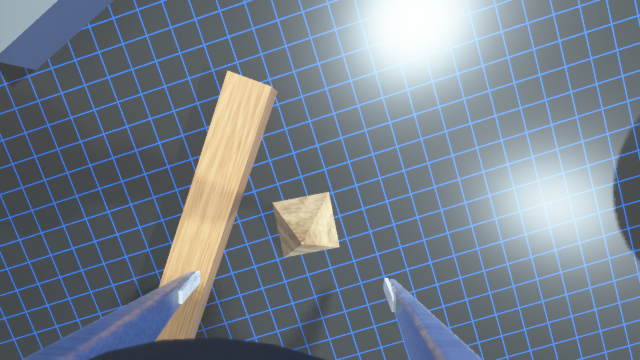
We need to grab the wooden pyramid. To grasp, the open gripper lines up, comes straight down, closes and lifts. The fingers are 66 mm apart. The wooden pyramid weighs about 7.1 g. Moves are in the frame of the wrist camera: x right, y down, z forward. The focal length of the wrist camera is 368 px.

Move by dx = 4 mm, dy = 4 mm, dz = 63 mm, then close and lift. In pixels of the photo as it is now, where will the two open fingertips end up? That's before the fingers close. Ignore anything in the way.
(246, 253) and (370, 258)

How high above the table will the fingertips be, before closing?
11 mm

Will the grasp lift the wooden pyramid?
No

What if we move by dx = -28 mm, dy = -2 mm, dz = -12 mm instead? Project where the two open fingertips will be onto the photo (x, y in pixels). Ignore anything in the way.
(104, 278) and (304, 285)

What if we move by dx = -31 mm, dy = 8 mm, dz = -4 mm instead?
(109, 302) and (297, 309)

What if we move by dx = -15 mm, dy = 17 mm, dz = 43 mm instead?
(198, 287) and (336, 293)
